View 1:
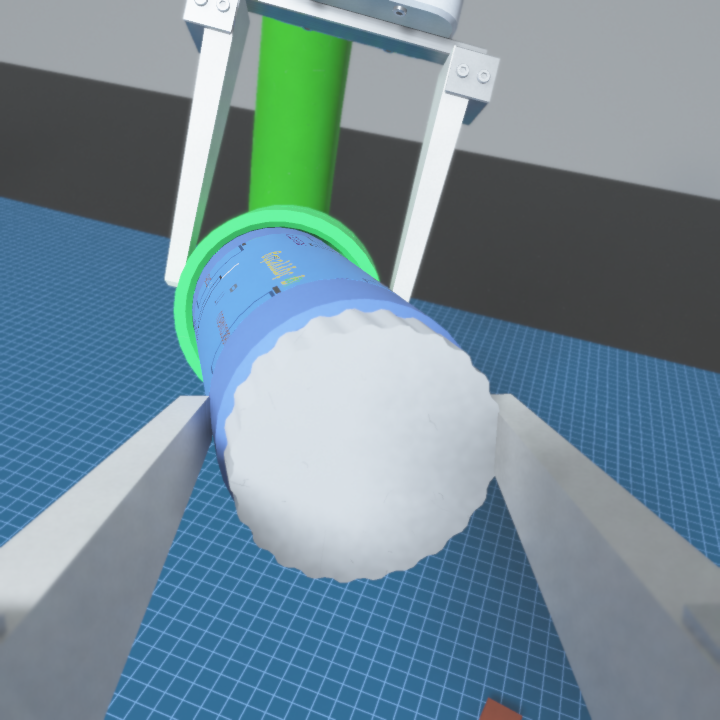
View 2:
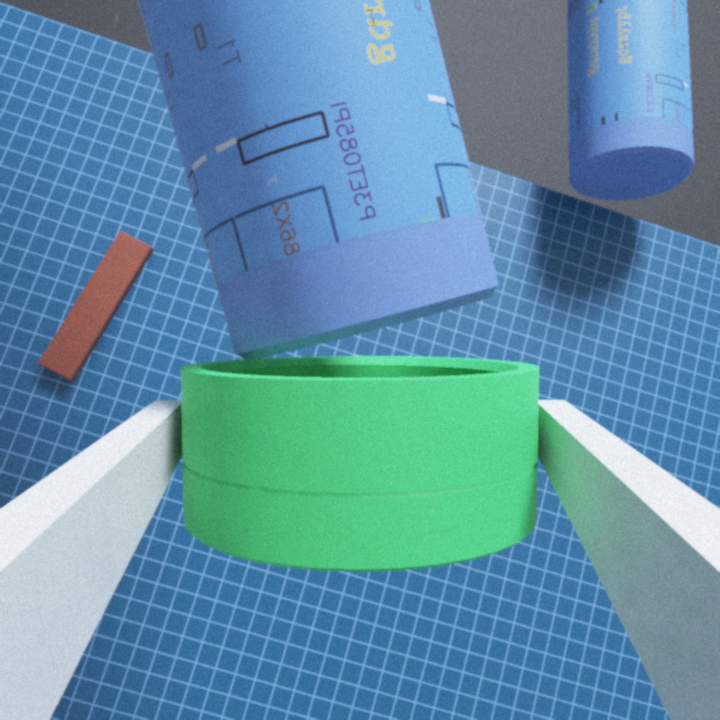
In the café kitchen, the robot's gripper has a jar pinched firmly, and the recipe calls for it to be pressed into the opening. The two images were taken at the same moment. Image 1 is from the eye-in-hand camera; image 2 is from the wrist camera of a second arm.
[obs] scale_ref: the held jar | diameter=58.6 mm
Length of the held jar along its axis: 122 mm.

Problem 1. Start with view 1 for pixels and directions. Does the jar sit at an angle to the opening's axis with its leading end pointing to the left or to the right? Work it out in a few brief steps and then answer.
Leading end at (275, 309)
50 mm back along its center line: (302, 350)
If it were straight, that would be at (258, 343)
The difference has a component of 42.6 px to the right
At about 3.44 px/mm, that's 42.6 / 3.44 = 12.4 mm
Its tail end leans asin(12.4 / 50) = 14° that way, so its leading end points to the left
Answer: left
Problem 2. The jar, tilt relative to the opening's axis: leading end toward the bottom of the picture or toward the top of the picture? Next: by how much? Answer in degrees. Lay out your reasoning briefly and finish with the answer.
Leading end at (275, 309)
50 mm back along its center line: (302, 350)
If it were straight, that would be at (258, 343)
The difference has a component of 8.7 px toward the bottom of the picture
At about 3.33 px/mm, that's 8.7 / 3.33 = 2.6 mm
Its tail end leans asin(2.6 / 50) = 3° that way, so its leading end points toward the top of the picture
Answer: 3° up
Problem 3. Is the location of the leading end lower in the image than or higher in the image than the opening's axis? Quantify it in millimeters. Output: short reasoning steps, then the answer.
Leading end at (275, 309), opening at (280, 317)
Gap along the axis ≈ 8.4 mm
Pushed straight in, it lands at (278, 304)
Its miss has a component of 12.9 px toward the top of the picture
Scale that way ≈ 2.64 px/mm
Offset = 12.9 / 2.64 = 4.9 mm
Answer: 4.9 mm higher
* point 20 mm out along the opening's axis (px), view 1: (275, 329)
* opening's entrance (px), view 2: (359, 365)
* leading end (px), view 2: (368, 328)
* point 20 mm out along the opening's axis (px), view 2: (359, 276)
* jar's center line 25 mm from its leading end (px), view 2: (339, 216)
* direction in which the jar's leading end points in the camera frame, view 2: [0.25, 0.97, 0.06]
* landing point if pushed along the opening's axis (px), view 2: (368, 366)
